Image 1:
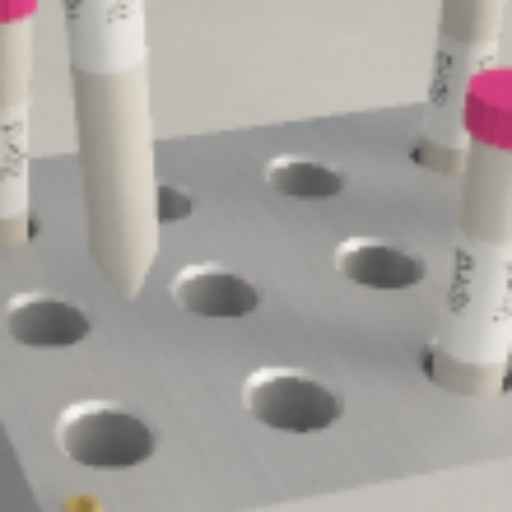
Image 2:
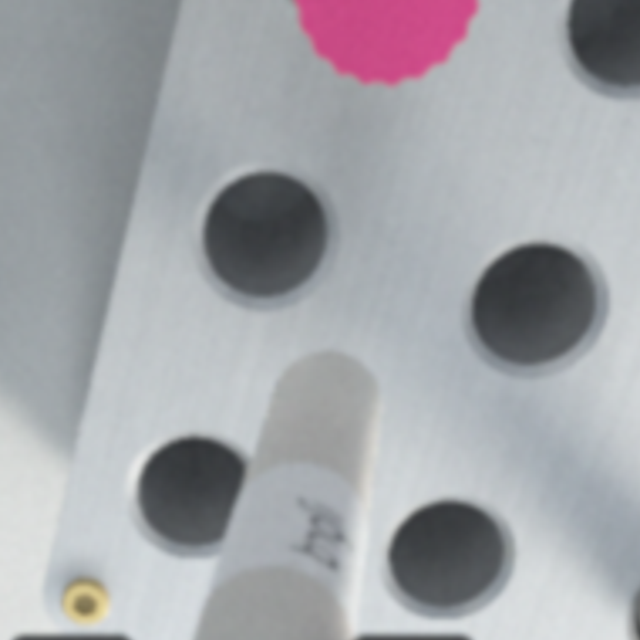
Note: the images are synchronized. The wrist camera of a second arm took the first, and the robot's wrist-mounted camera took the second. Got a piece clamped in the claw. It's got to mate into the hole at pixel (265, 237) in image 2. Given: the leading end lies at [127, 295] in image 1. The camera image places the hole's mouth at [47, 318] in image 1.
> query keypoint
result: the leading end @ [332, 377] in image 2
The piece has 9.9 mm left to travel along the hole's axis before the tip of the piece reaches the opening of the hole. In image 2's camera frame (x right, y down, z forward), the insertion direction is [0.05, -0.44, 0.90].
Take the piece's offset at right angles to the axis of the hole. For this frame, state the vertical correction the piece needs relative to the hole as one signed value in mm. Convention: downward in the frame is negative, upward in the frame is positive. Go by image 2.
+12.6 mm
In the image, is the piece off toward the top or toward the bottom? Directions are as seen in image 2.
Bottom
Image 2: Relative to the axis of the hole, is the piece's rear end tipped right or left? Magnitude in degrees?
7° left
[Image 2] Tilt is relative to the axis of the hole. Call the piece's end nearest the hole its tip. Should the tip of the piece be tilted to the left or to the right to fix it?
The tip should be tilted to the left.
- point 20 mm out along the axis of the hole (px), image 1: [48, 219]
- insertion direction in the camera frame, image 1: [0.00, 0.87, 0.50]
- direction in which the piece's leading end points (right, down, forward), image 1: [0.11, 0.84, 0.53]
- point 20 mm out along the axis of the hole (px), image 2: [269, 283]
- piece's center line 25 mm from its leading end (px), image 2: [316, 450]
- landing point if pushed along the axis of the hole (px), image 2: [328, 350]
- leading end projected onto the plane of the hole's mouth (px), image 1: [125, 344]
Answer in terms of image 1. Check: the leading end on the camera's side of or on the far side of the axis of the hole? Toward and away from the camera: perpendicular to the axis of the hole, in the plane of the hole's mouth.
camera's side
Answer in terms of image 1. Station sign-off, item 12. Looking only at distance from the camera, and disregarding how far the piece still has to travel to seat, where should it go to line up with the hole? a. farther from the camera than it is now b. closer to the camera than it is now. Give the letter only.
a
